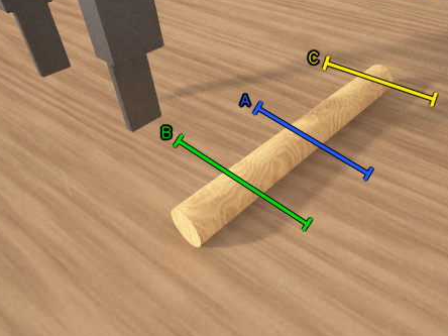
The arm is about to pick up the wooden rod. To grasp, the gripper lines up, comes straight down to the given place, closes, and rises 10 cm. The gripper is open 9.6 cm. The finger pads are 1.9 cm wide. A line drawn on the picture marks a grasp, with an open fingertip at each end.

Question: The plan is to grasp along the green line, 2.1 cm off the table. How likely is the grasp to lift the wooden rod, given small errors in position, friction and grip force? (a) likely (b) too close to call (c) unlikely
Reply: c
